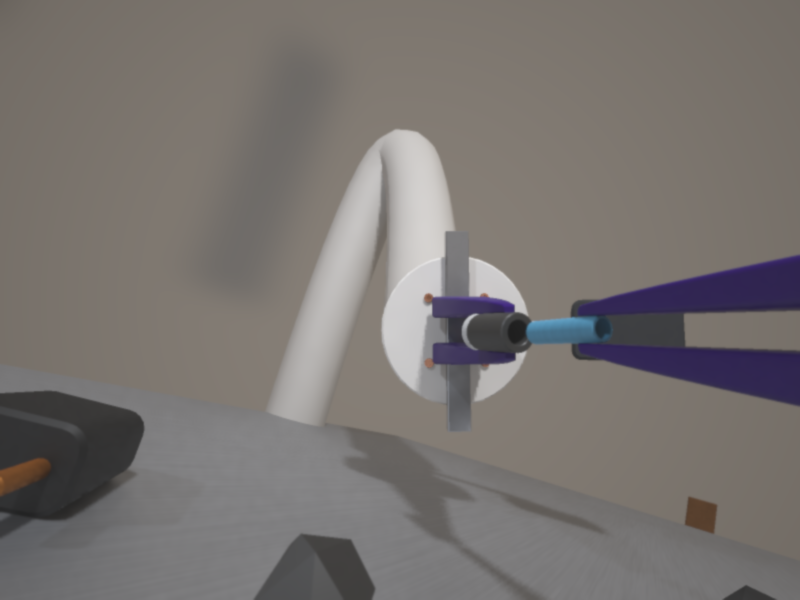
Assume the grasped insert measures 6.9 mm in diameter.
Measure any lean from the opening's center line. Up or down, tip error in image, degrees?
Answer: Down 3°
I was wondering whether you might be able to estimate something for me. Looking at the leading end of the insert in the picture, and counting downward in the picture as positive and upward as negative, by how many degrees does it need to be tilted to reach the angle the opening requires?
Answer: -3°
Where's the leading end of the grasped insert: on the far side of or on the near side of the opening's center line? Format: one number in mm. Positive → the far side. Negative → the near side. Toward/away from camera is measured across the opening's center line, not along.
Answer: 1.6
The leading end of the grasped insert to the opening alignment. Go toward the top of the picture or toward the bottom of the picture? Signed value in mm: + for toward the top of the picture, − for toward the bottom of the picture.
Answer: -0.1
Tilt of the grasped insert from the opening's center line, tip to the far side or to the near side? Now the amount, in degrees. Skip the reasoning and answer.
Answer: 1° to the near side
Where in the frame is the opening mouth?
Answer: (518, 332)
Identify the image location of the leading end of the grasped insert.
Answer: (536, 332)
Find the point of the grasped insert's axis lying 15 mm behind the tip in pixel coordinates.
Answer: (572, 330)
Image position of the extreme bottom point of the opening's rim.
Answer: (518, 345)
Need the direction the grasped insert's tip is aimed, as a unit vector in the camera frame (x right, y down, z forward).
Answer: [-0.39, 0.10, 0.91]
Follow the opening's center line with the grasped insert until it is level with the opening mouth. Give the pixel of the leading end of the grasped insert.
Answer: (522, 332)
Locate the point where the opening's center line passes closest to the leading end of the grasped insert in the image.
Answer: (531, 332)
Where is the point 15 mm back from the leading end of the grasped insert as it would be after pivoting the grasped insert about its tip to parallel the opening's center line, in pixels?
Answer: (571, 333)
